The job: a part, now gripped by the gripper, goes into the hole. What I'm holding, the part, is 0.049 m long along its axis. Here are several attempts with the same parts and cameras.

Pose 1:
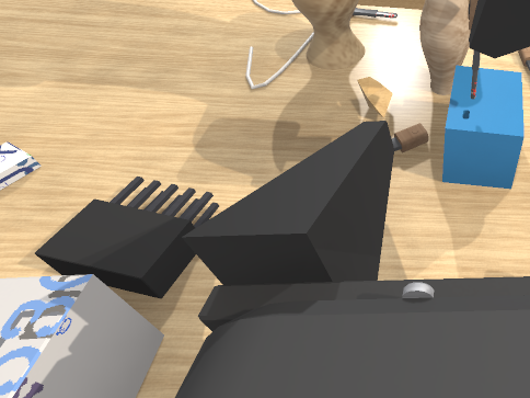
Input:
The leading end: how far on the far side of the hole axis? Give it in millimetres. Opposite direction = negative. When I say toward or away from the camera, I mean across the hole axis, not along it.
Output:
+3.4

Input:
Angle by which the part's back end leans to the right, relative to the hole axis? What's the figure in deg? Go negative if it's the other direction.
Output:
-1

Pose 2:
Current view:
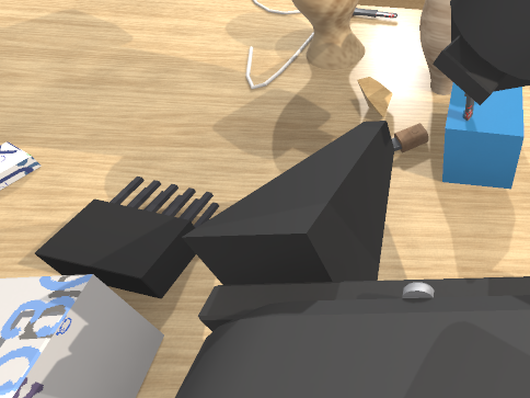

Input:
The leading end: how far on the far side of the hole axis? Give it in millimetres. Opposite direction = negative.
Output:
-2.5

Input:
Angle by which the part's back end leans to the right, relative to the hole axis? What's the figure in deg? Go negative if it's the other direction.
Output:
0

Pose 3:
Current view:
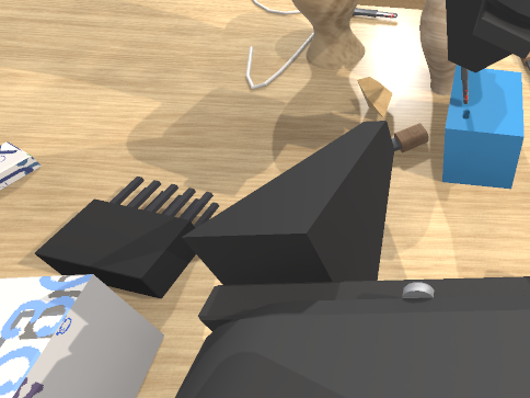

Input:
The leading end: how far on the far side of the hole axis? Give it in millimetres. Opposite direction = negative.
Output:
+5.9

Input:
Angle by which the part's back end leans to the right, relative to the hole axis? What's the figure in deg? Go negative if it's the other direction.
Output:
-6

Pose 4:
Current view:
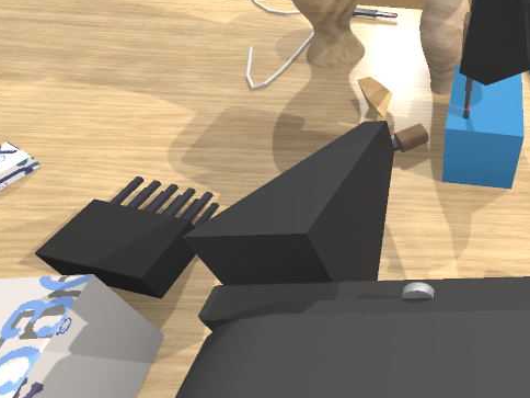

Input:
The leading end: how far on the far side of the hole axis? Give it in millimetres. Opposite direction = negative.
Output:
0.0

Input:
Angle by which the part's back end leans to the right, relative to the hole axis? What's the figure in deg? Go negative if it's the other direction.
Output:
0

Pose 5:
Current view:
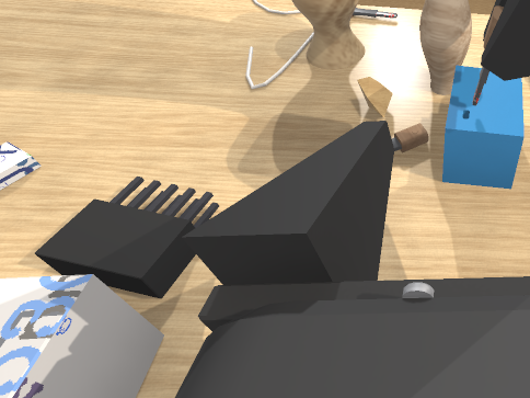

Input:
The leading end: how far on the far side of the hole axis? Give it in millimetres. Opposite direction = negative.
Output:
+3.4

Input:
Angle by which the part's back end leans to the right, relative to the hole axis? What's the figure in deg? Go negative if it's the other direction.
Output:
+9

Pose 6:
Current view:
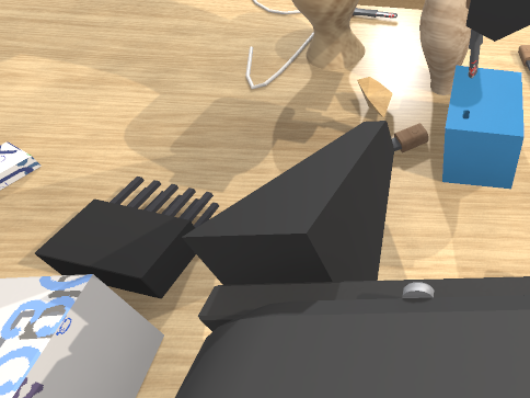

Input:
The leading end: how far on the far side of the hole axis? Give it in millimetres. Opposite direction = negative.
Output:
+1.6

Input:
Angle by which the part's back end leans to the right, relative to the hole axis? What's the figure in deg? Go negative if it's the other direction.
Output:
0
